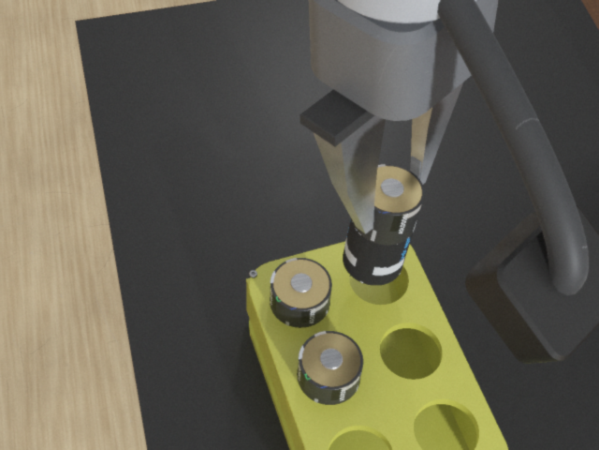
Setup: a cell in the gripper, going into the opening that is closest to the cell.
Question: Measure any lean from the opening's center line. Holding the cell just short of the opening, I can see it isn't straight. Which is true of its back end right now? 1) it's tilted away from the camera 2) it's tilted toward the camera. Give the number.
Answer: 1
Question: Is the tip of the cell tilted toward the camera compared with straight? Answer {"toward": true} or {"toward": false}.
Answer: {"toward": true}
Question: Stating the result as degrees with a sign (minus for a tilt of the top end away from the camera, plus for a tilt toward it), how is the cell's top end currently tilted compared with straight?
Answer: -5°
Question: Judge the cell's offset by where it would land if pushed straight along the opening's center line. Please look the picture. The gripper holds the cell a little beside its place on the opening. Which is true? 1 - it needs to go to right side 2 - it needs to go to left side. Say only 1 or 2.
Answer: 1
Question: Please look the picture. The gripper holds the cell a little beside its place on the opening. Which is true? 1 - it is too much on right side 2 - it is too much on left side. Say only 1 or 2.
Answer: 2
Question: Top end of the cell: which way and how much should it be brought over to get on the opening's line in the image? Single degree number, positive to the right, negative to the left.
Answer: -3°
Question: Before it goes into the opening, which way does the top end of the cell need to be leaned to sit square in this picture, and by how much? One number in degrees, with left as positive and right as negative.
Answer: 3°
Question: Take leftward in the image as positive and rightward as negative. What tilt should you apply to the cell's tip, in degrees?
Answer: -3°
